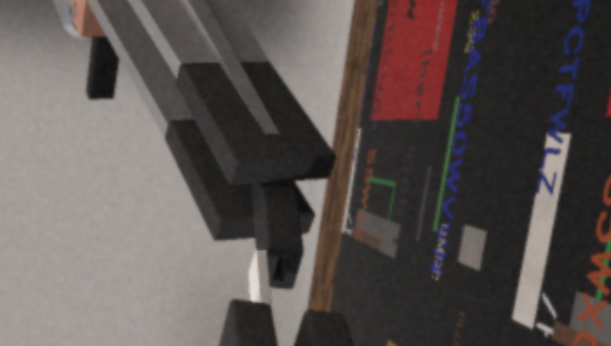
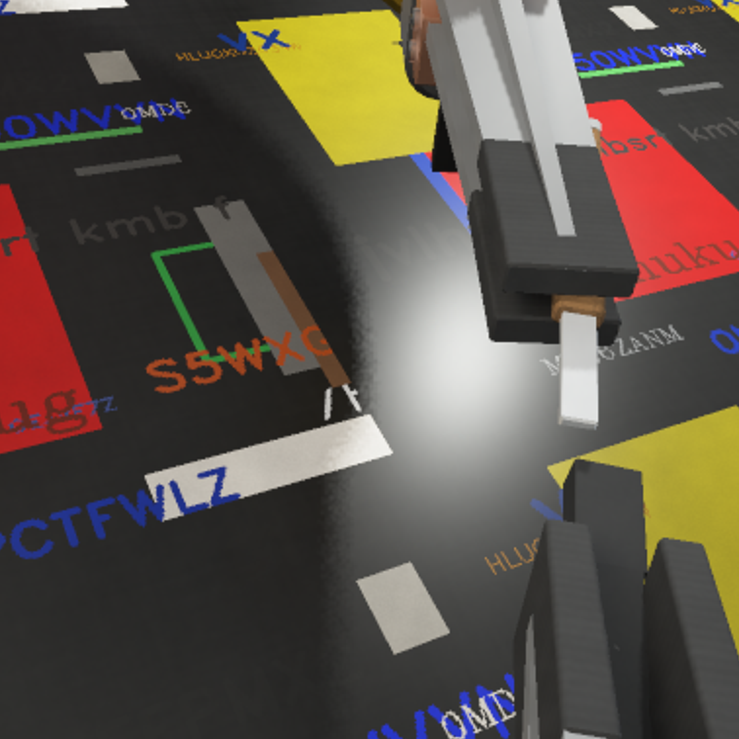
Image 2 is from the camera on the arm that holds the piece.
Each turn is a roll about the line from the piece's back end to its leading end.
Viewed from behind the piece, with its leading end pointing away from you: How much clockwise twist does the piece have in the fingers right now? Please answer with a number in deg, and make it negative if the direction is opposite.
+3
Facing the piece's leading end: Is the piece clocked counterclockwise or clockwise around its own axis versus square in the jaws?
Counterclockwise
